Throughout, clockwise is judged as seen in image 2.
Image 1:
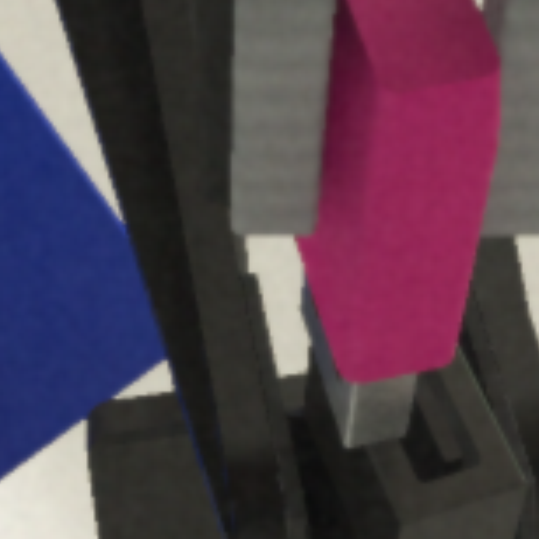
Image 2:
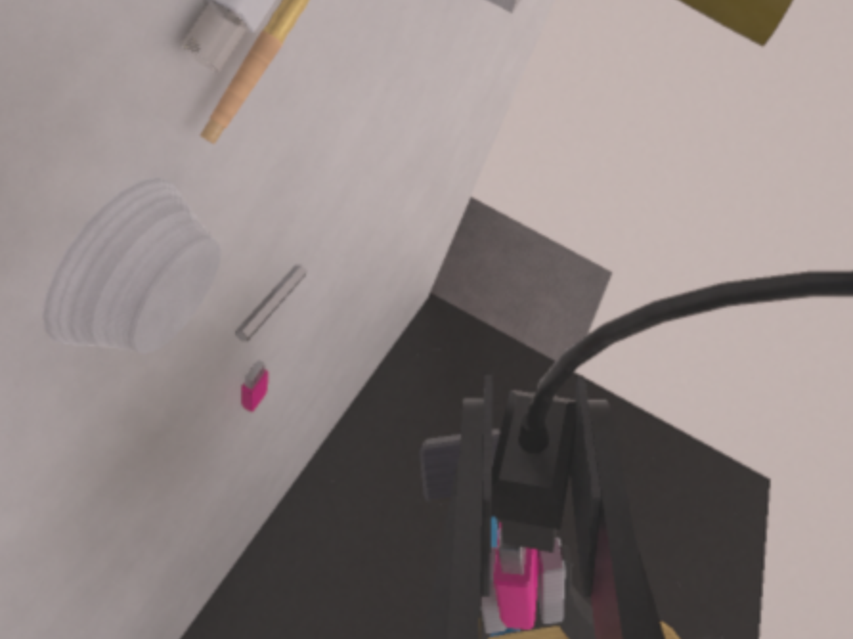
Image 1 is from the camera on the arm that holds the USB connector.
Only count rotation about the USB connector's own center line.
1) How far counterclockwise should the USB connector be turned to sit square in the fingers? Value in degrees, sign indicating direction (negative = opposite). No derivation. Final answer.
14
